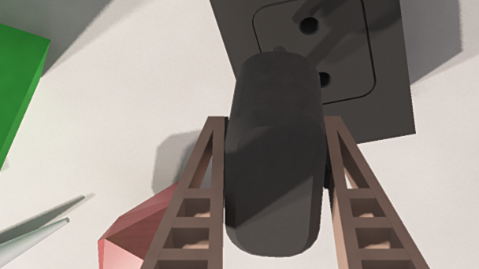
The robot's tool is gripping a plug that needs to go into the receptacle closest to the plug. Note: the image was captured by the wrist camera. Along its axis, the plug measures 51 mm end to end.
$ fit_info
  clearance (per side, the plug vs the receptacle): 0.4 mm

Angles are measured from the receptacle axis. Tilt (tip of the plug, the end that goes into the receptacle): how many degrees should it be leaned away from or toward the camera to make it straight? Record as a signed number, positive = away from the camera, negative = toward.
-12°
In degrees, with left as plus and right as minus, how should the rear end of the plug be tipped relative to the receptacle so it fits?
-2°
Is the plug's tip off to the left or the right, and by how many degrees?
The right, 2°
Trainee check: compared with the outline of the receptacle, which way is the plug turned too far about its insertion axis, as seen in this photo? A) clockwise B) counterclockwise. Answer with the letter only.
A
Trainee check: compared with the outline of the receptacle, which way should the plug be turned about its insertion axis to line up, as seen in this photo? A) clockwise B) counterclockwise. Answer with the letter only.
B
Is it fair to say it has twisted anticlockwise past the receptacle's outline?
No
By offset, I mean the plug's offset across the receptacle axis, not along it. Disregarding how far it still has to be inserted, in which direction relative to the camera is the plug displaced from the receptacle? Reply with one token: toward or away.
away
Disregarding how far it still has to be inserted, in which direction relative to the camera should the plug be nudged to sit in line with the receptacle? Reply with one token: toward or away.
toward
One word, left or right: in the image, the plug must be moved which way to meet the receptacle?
right
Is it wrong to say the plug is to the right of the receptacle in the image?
Yes
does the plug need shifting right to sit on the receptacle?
yes
